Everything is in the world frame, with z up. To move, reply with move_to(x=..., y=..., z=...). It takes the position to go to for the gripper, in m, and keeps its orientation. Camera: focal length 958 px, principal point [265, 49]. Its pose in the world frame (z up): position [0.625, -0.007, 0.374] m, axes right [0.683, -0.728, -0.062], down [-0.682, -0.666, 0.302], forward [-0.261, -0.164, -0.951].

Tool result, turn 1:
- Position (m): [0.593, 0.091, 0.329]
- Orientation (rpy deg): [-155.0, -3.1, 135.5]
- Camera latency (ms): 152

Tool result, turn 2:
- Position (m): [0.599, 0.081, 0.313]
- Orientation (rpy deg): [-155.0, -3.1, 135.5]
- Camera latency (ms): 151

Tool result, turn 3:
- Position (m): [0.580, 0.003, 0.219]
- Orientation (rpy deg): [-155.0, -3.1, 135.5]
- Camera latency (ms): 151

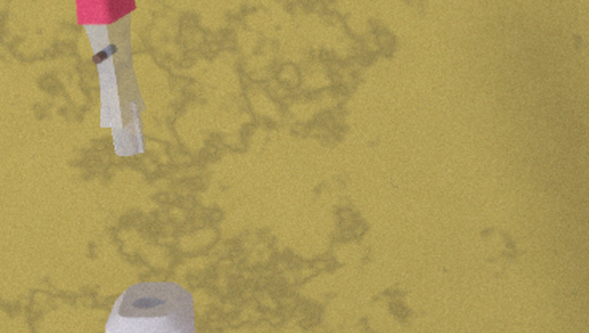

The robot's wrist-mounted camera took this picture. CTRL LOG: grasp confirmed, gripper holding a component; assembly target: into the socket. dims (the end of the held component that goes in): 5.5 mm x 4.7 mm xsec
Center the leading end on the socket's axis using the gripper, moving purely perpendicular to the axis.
move_to(x=0.581, y=0.002, z=0.219)
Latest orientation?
[-155.0, -3.1, 135.5]
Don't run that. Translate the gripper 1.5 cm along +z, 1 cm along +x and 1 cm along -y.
move_to(x=0.590, y=-0.007, z=0.234)
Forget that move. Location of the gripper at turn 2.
[0.599, 0.081, 0.313]
